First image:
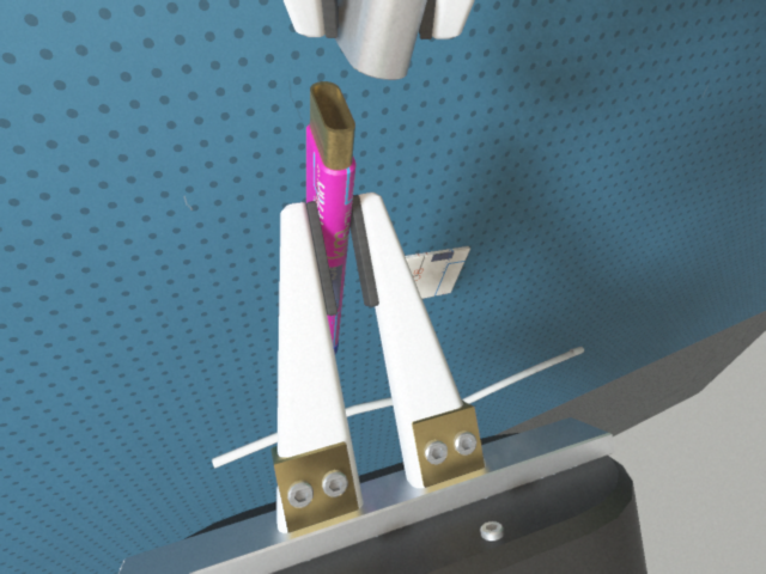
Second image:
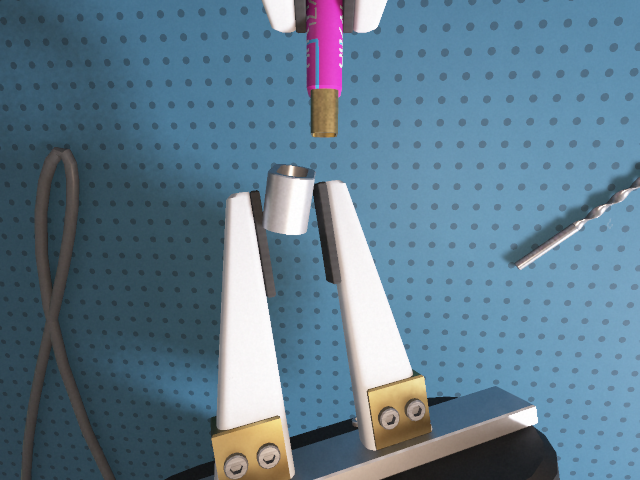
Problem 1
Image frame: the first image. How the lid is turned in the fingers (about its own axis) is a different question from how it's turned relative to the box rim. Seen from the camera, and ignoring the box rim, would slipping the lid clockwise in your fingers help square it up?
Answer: Yes
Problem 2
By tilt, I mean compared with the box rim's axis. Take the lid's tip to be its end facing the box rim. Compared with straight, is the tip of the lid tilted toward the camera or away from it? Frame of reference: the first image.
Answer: The tip is tilted 9.6° toward the camera.
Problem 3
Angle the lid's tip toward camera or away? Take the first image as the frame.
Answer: away
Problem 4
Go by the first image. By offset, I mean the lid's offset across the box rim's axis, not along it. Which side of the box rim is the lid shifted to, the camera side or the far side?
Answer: The far side, 6.0 mm.
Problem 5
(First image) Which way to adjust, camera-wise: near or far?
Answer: Near.
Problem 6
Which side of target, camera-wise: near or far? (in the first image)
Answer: Far.
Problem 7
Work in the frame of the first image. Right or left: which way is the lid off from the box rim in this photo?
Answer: It's off to the right.
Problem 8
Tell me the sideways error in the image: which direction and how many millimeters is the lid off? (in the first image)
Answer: Right, 6.5 mm
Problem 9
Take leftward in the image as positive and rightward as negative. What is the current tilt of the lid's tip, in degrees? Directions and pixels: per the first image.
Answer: 6.3°
